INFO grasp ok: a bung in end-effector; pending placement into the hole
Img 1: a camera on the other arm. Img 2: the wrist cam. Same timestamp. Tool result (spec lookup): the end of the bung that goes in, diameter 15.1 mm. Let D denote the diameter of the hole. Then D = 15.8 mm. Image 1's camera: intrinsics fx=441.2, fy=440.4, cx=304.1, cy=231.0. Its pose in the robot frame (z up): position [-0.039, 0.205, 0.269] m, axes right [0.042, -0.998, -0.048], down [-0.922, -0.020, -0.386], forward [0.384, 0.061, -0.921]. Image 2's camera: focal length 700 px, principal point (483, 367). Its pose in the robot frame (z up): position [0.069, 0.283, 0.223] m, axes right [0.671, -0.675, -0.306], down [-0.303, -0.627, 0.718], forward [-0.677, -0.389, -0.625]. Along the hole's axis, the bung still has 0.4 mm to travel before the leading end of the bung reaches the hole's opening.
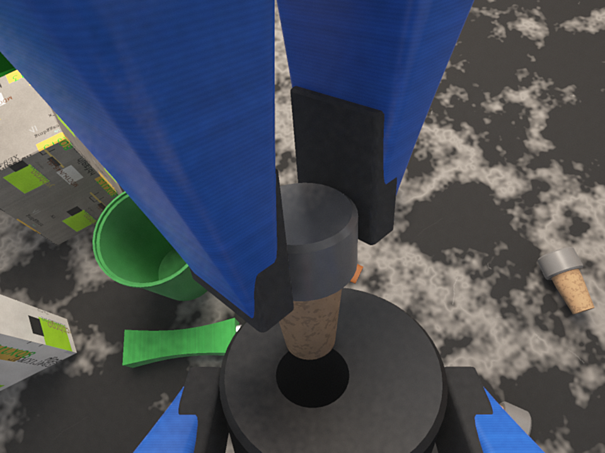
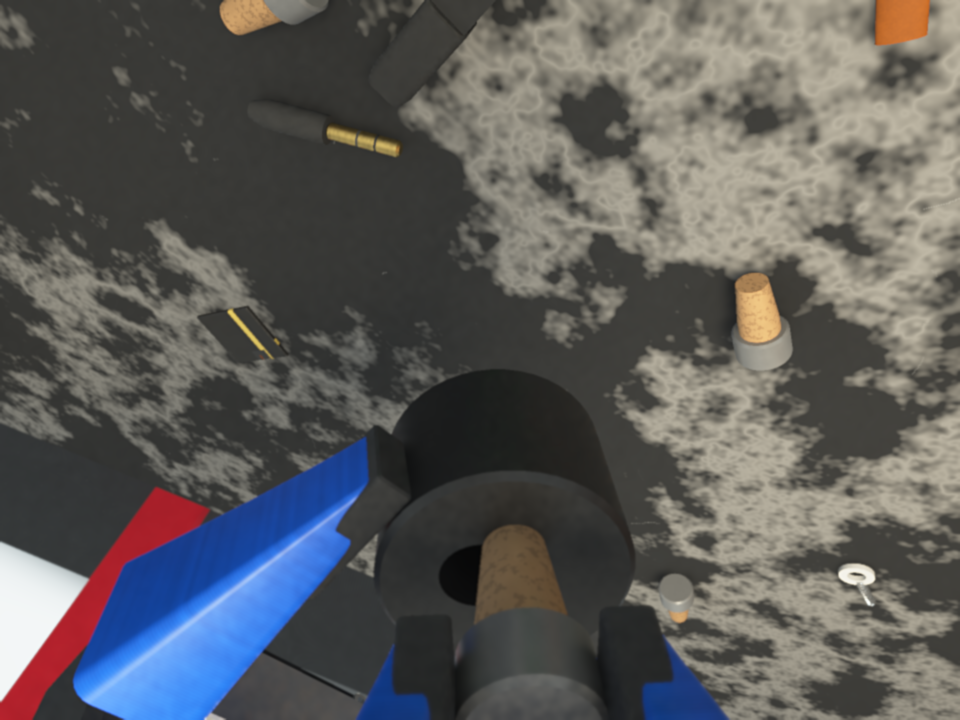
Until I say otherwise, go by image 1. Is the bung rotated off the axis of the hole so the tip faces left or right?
Right
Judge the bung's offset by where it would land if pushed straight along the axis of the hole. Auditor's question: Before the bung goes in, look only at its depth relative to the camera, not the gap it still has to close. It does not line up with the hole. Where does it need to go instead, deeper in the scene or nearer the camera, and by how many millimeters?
Nearer the camera, 9 mm
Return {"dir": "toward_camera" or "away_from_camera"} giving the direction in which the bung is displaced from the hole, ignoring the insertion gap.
{"dir": "away_from_camera"}
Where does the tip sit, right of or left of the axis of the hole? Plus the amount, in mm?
0 mm
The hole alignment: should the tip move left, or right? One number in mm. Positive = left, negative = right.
0
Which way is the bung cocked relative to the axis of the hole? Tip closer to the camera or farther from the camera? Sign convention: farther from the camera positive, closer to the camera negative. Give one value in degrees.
-1
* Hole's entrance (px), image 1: (312, 373)
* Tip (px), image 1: (310, 338)
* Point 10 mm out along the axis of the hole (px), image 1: (311, 345)
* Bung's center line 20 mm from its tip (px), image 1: (304, 276)
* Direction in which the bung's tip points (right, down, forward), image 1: [0.06, 0.79, 0.62]
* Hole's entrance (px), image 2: (481, 576)
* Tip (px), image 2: (513, 549)
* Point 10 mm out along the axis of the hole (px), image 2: (483, 619)
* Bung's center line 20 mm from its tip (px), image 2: (522, 638)
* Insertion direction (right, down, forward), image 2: [-0.05, -0.49, 0.87]
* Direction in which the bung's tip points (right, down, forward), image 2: [-0.03, -0.46, 0.89]
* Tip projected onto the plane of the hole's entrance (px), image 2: (513, 548)
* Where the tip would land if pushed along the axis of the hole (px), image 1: (310, 339)
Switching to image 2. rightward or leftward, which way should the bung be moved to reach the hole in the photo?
leftward
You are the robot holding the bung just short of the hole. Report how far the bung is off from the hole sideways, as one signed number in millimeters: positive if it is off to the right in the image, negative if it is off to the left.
+6 mm
